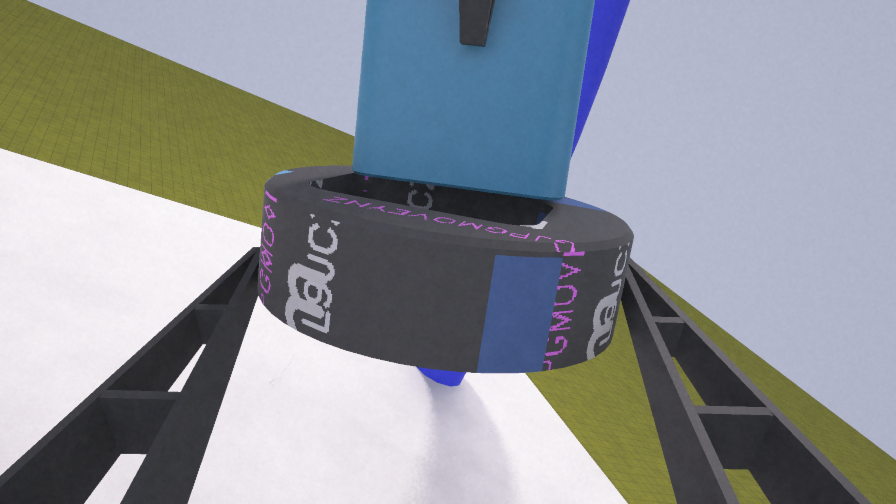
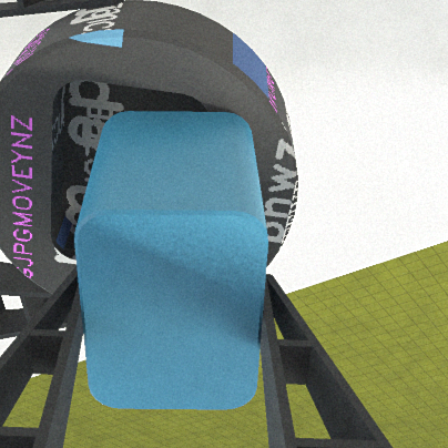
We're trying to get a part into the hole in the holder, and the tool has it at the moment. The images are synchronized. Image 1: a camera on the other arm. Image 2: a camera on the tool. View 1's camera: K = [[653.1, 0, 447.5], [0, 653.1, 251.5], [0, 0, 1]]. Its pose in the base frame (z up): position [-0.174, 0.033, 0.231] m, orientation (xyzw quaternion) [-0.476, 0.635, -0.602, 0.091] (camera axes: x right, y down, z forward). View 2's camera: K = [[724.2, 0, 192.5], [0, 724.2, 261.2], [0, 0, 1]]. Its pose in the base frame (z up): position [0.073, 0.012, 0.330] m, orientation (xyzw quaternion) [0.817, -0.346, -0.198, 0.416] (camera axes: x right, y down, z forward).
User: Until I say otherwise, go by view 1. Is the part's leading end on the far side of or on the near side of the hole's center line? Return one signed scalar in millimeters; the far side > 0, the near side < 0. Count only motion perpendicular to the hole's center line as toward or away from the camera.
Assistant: 13
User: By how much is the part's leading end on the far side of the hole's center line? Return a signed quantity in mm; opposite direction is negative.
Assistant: 13
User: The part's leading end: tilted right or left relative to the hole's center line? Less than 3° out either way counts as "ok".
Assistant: ok
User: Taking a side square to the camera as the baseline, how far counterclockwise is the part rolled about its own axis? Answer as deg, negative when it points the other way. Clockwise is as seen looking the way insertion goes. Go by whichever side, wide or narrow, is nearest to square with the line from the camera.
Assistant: -7
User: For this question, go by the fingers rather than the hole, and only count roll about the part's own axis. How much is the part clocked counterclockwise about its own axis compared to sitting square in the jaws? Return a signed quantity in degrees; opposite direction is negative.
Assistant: 2
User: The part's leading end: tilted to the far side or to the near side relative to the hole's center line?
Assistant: Near side
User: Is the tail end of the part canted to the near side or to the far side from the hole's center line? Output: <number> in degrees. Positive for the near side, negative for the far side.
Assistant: -3
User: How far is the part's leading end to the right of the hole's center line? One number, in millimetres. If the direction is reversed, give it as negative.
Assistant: 6
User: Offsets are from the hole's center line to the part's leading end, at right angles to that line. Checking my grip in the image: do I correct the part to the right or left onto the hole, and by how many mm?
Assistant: Left, 6 mm
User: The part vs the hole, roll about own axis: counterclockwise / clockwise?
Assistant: Counterclockwise
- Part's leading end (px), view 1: (462, 181)
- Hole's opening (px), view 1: (436, 195)
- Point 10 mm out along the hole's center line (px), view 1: (441, 155)
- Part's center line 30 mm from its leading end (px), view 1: (476, 67)
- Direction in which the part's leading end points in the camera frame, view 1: [-0.12, 0.97, 0.20]
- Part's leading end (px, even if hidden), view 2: (177, 203)
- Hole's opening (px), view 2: (126, 183)
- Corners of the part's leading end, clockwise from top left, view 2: (103, 112), (250, 113), (241, 282), (113, 281)
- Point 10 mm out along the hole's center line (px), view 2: (121, 202)
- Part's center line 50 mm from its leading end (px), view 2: (172, 316)
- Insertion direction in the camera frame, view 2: [0.05, -0.58, 0.82]
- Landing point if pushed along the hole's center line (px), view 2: (177, 199)
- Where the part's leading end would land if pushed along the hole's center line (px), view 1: (461, 190)
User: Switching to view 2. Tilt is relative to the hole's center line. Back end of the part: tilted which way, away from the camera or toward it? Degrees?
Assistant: Toward the camera, 2°
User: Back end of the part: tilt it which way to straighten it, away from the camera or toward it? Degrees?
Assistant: Away from the camera, 2°
